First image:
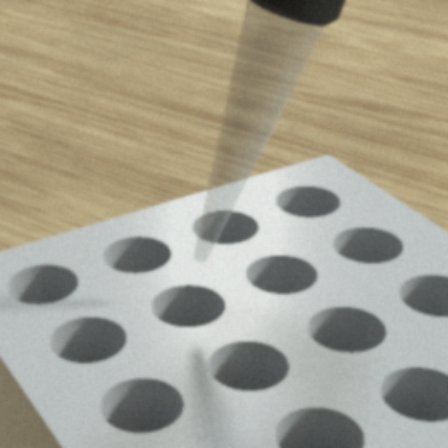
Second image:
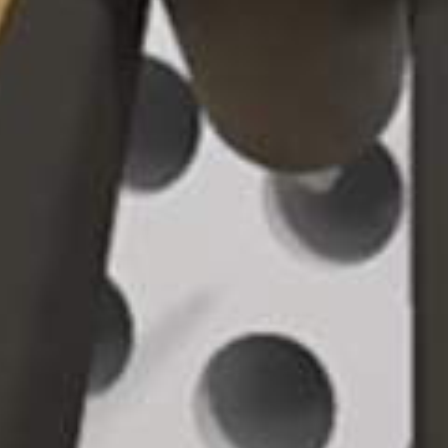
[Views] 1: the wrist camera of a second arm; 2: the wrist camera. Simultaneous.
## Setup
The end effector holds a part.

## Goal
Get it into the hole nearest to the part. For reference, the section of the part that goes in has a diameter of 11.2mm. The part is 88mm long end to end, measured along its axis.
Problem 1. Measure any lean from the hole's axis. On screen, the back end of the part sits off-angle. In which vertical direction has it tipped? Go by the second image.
Up

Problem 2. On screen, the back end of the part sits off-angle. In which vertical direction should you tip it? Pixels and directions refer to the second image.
Down

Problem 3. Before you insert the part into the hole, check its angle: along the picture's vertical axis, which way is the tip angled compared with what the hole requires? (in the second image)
Down

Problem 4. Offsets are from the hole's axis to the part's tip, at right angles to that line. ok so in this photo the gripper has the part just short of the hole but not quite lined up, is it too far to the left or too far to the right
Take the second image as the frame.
too far to the right

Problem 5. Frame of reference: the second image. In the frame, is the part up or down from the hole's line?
It's up from the line in the frame.

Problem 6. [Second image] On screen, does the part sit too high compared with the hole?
Yes

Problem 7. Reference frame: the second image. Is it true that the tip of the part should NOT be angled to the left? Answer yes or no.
yes
